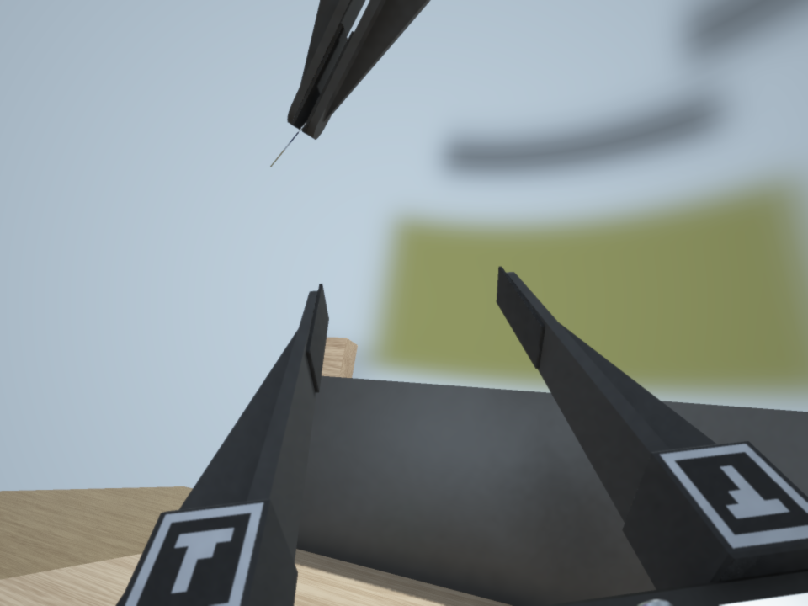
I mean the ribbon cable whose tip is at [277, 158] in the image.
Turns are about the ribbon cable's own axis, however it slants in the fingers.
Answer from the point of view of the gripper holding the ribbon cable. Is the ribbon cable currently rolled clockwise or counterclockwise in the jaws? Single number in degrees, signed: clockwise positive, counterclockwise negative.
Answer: -18
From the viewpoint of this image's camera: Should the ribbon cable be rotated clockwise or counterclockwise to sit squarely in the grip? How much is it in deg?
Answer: Counterclockwise, 18 degrees
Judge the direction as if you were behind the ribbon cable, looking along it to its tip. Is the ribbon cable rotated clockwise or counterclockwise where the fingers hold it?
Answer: Counterclockwise
